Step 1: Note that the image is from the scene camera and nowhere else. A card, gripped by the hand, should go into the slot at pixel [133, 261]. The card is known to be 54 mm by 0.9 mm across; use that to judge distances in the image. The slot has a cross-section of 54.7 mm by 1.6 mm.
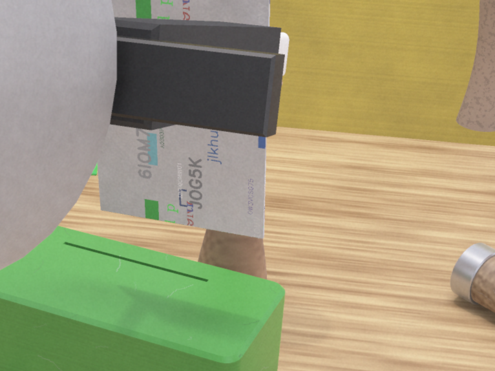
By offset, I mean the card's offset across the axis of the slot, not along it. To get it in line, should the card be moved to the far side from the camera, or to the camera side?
To the far side from the camera, 21 mm.

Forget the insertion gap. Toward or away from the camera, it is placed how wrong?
Too much toward the camera

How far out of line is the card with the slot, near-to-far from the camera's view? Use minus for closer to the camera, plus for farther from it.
-21 mm

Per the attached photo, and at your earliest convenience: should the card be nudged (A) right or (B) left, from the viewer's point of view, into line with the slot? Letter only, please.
B

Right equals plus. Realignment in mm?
-15 mm

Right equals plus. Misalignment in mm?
15 mm

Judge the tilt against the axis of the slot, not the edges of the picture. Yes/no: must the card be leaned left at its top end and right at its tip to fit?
no

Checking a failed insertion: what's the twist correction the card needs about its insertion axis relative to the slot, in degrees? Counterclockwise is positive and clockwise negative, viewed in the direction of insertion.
-3°
